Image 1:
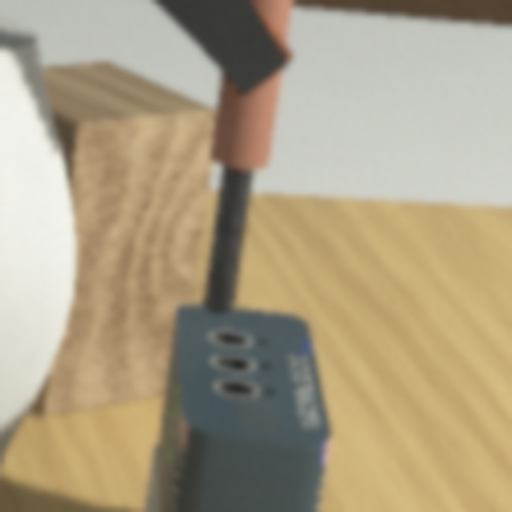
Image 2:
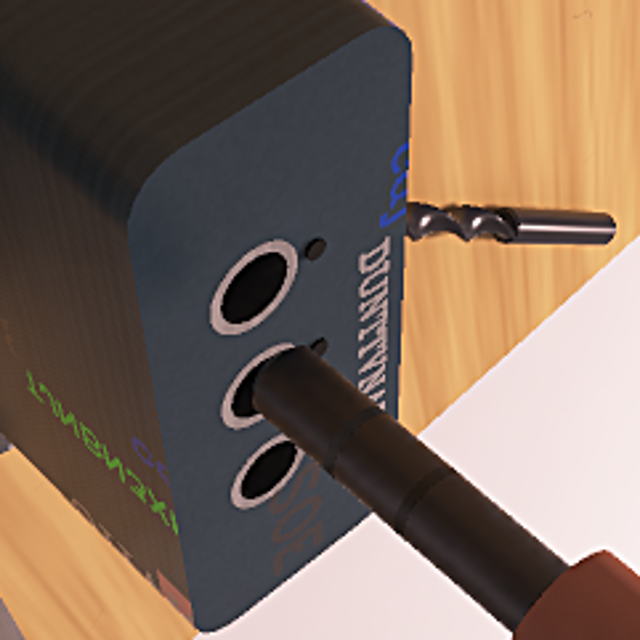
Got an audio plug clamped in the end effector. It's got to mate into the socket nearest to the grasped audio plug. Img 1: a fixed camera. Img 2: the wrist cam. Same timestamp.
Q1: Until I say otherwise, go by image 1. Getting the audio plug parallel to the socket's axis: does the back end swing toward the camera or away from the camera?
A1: toward
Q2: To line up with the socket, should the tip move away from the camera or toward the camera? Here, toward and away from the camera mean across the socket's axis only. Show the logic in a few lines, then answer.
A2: Image 1: tip at (218, 310), socket at (230, 339)
Image 2: tip at (275, 373), socket at (254, 288)
Let g be the gap along the axis, d the offset away from image 1's camera, and s the offset to the right in image 1
s ≈ -3.2 mm
In image 1 it looks 5.2 mm out along the axis: 0.94 g + 0.35 d = 5.2
In image 2 it looks 5.4 mm out along the axis: 0.86 g - 0.43 d + 0.27 s = 5.4
Solving: g = 6.3 mm, d = -2.0 mm
So: away
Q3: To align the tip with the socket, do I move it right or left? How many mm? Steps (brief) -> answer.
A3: Tip at (218, 310), socket at (230, 339)
Gap along the axis ≈ 6.3 mm
Pushed straight in, it lands at (213, 340)
Its miss has a component of 16.5 px left
Scale that way ≈ 5.14 px/mm
Offset = 16.5 / 5.14 = 3.2 mm
So: right, 3.2 mm
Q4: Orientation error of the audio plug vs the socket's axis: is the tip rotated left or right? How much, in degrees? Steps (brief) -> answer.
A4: Tip at (218, 310)
30 mm back along its center line: (239, 161)
If it were straight, that would be at (238, 163)
The difference has a component of 0.0 px right
At about 5.27 px/mm, that's 0.0 / 5.27 = 0.0 mm
Its back end leans asin(0.0 / 30) = 0° that way
So: 0 degrees
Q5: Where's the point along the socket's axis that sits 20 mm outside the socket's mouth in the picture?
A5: (244, 243)
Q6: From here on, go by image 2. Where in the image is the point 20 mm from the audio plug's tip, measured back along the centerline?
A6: (458, 529)
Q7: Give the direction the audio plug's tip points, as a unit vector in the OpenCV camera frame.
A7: [-0.71, -0.61, 0.36]
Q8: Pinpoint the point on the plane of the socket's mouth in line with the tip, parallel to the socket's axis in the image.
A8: (222, 324)
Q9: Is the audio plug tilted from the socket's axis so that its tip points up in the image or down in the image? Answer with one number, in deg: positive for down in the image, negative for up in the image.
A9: 1
